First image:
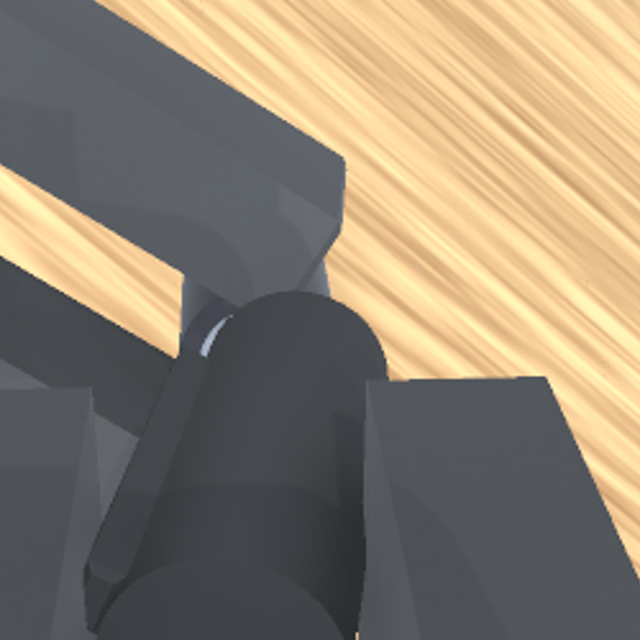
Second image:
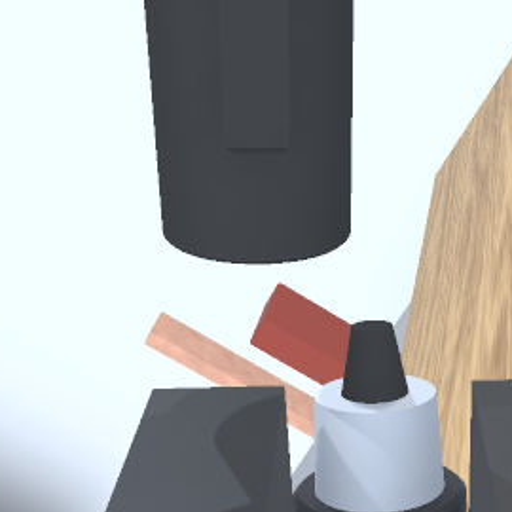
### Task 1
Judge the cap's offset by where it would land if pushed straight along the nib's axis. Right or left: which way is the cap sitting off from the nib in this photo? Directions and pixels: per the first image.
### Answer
right

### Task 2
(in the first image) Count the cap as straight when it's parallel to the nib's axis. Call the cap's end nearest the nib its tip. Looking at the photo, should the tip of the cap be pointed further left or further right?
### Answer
It should be pointed further left.

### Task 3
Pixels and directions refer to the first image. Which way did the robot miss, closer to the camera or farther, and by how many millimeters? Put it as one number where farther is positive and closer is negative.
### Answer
-8.9 mm

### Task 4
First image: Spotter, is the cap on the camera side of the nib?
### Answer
Yes

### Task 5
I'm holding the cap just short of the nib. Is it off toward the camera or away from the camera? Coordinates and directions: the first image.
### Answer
It's off toward the camera.
